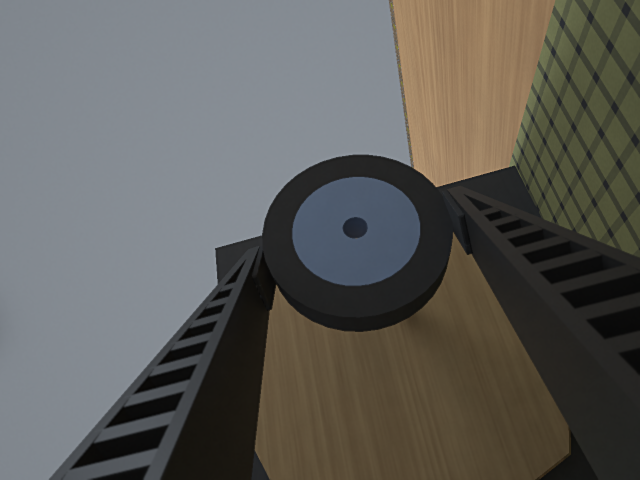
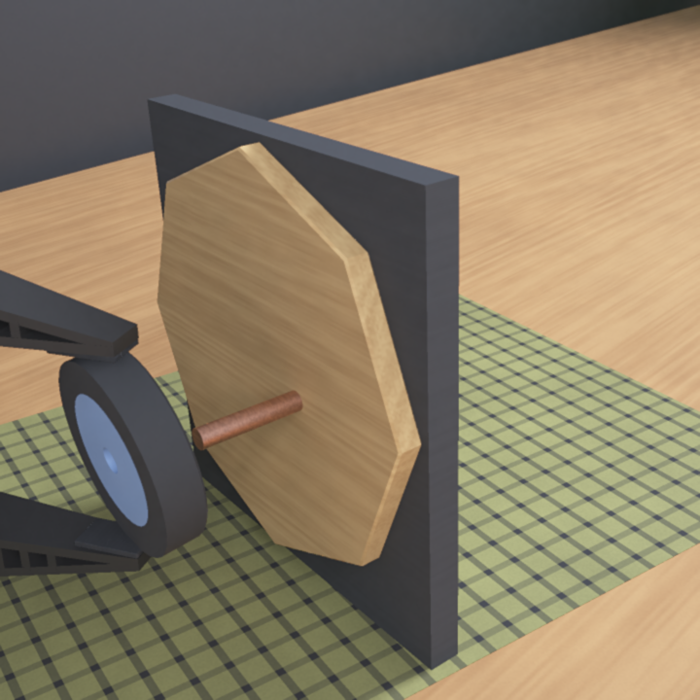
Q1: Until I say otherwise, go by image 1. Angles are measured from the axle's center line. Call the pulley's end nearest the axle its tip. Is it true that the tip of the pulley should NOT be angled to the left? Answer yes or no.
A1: yes
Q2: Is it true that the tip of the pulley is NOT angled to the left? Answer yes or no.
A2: no
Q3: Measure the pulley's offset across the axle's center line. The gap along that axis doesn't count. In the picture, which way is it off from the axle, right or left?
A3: left
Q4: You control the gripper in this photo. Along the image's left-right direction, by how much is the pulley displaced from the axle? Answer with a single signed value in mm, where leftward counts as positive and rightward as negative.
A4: +4.4 mm
